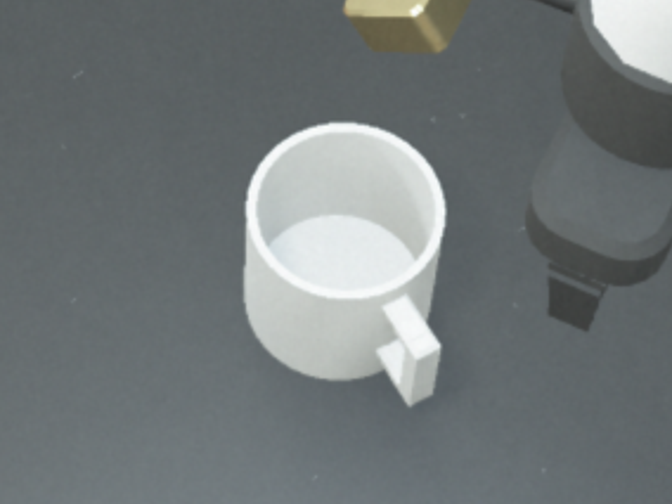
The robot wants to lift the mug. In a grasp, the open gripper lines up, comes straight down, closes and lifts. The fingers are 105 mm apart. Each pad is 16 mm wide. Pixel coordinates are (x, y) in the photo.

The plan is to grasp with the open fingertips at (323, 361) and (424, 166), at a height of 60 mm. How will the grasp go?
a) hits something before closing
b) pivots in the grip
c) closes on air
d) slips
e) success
e
